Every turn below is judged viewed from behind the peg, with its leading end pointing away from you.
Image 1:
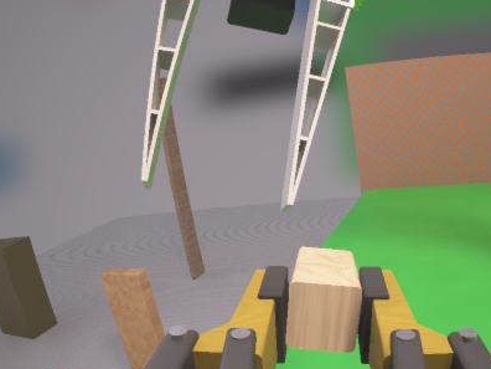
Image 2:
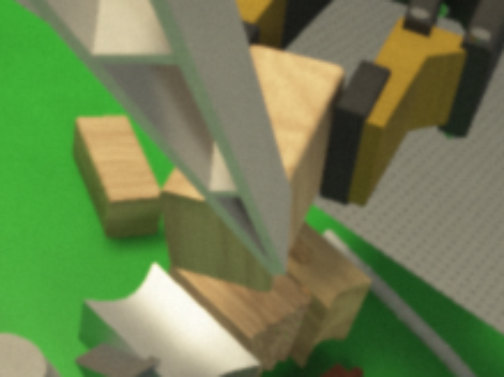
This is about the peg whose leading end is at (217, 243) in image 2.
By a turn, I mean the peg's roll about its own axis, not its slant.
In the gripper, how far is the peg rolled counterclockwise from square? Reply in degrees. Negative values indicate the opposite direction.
-5
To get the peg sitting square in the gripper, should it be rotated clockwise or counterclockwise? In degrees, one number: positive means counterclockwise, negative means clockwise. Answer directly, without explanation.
5
